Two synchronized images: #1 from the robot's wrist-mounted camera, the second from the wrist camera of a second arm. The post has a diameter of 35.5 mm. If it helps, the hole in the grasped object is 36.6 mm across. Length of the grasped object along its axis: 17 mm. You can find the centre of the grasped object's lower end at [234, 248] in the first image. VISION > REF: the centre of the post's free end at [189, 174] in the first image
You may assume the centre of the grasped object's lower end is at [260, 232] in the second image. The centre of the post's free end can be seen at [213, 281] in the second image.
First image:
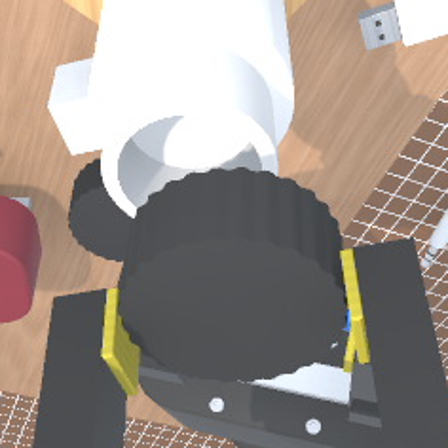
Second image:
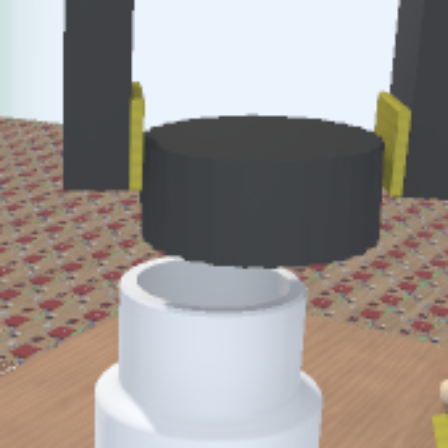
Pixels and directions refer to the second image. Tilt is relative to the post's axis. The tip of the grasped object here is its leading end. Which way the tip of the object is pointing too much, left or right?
It points too much to the right.
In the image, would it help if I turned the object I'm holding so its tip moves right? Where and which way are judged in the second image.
No
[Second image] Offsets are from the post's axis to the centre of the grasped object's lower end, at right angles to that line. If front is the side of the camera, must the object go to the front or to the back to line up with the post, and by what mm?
To the back, 9 mm.
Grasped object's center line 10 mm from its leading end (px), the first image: [233, 286]
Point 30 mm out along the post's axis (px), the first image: [186, 287]
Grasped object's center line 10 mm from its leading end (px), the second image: [261, 177]
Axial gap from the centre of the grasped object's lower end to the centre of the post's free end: 13 mm
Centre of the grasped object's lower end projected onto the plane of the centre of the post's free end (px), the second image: [256, 299]
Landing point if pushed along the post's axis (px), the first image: [233, 204]
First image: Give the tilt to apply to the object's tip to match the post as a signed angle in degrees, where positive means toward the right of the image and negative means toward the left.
-2°
